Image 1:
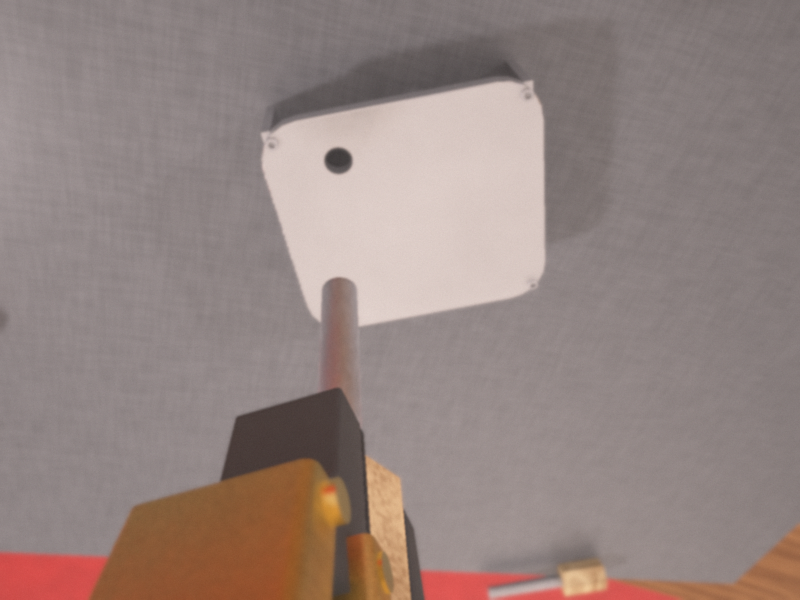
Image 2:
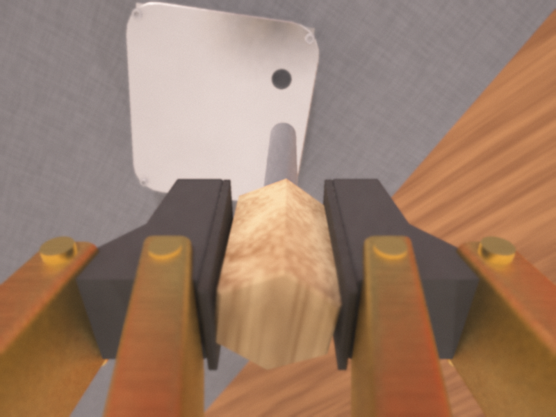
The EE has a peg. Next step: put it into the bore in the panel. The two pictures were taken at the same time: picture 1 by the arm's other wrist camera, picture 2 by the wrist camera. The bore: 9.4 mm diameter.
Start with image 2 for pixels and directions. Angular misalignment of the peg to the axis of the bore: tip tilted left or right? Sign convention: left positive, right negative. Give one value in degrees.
-1
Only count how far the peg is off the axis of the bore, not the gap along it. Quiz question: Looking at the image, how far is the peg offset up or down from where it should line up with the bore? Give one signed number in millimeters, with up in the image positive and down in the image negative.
+1 mm
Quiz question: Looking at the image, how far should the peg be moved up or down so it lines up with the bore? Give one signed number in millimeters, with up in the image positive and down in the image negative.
-1 mm
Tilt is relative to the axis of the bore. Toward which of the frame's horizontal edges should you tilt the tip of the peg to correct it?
Toward the top edge
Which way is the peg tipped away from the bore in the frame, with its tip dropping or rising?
dropping
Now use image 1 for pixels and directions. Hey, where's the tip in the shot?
(339, 291)
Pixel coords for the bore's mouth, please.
(338, 161)
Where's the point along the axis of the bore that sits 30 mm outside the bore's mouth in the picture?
(340, 204)
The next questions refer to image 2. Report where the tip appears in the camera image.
(283, 135)
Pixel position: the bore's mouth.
(281, 79)
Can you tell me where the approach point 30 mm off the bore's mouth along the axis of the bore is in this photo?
(282, 99)
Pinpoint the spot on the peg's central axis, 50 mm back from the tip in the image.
(279, 217)
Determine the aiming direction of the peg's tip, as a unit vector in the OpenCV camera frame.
[0.03, -0.50, 0.87]
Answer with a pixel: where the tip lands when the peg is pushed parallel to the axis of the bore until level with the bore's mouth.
(281, 76)
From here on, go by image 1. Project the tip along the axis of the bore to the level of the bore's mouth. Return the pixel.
(335, 162)
